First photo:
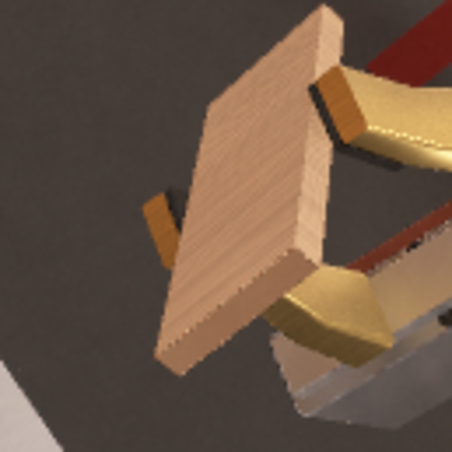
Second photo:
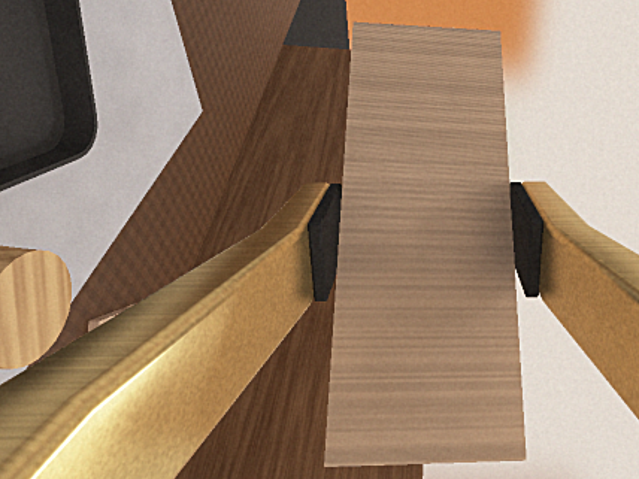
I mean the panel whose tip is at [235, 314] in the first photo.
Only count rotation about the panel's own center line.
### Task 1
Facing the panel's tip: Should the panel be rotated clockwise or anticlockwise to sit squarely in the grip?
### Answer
clockwise
